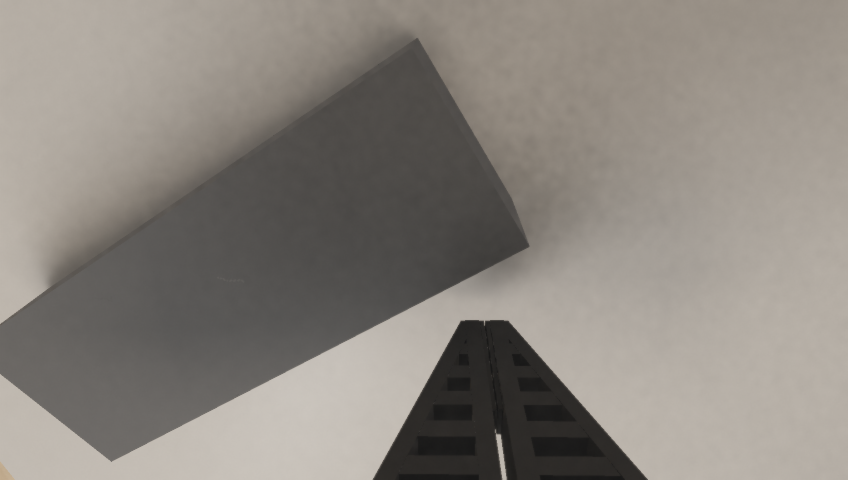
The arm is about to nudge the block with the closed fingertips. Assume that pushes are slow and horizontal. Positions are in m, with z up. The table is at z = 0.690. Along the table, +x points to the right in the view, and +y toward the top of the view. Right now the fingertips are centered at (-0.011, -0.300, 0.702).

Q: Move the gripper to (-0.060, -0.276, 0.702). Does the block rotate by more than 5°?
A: Yes.
